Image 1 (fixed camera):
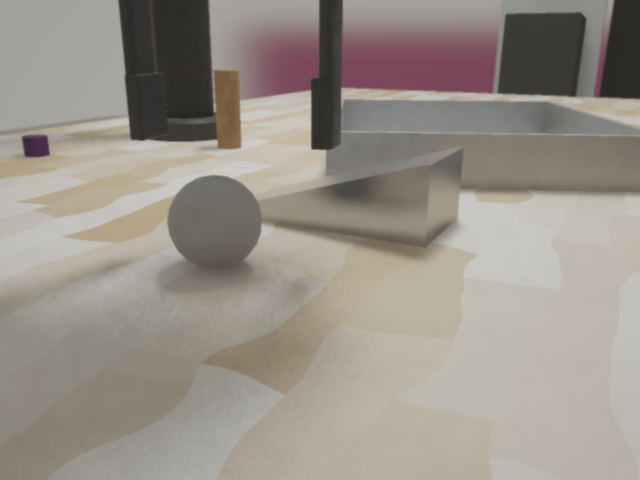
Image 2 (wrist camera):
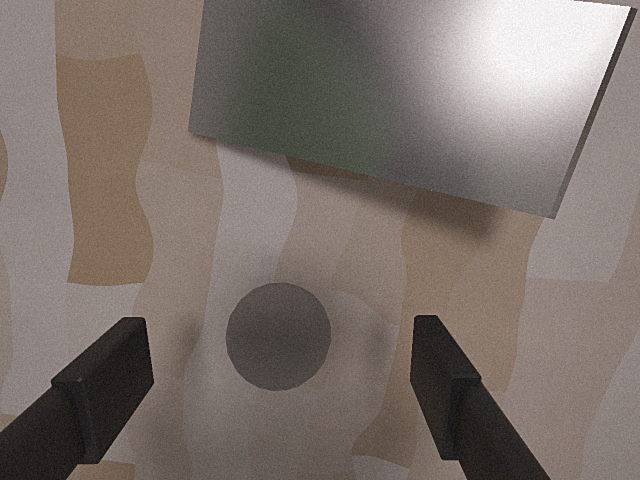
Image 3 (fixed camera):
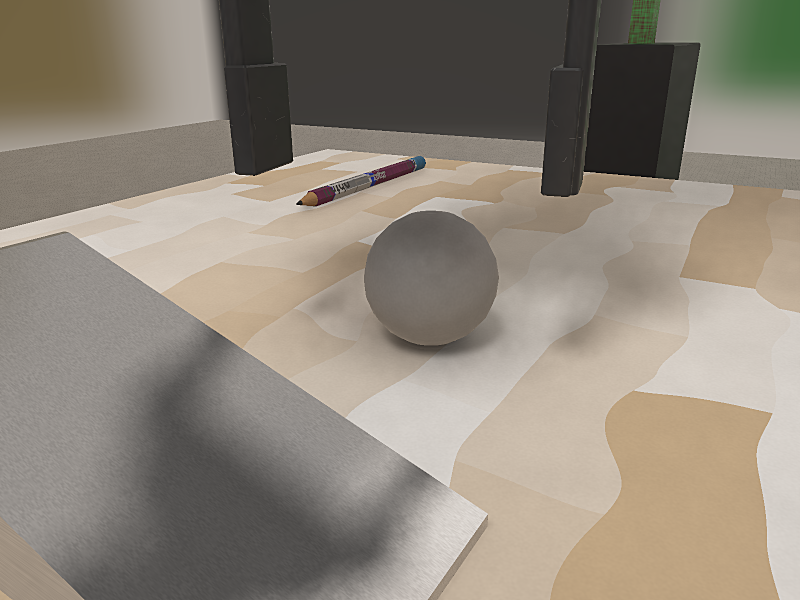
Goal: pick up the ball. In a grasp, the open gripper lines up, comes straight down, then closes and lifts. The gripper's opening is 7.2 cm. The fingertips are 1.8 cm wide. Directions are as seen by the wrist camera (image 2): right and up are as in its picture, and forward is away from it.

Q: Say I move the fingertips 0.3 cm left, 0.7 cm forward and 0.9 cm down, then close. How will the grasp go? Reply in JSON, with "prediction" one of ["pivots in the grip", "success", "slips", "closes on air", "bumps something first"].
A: {"prediction": "closes on air"}

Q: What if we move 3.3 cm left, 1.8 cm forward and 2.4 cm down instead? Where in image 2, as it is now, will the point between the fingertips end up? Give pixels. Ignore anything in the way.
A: (186, 407)

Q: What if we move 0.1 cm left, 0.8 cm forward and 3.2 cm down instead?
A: (281, 447)

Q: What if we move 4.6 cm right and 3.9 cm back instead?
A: (535, 424)

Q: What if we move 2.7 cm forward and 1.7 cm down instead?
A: (289, 374)

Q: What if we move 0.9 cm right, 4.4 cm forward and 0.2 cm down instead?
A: (315, 321)

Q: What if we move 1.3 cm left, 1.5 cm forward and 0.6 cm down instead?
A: (244, 353)

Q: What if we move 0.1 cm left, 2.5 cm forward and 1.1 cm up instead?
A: (284, 297)
